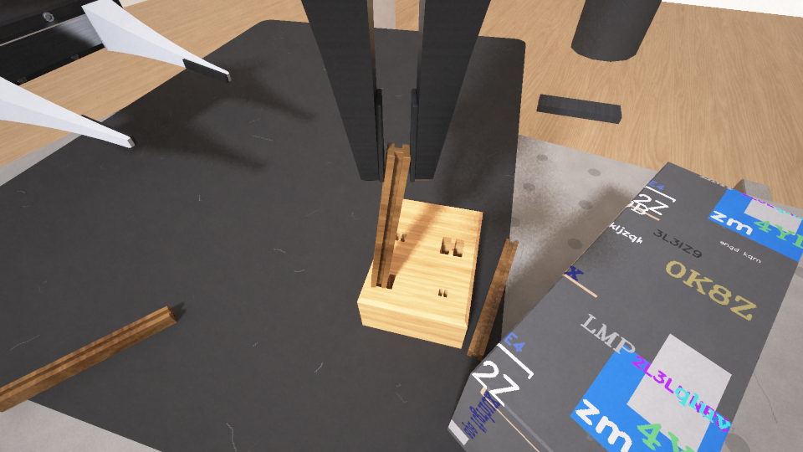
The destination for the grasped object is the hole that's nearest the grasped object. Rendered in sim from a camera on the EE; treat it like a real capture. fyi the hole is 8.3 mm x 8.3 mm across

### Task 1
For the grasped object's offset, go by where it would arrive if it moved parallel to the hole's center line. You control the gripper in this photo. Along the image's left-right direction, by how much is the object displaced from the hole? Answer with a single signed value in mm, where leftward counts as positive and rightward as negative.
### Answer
+3 mm
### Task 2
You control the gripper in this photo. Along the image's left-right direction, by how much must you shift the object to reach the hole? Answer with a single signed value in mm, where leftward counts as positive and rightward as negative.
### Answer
-3 mm
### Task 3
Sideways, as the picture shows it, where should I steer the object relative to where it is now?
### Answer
Further right
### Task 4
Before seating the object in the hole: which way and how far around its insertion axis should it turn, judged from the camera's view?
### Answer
clockwise 15.2°
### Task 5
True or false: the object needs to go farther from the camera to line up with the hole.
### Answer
True
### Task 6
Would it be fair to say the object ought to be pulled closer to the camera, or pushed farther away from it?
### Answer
pushed
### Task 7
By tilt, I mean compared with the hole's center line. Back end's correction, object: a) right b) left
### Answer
b
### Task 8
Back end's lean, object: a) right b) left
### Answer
a
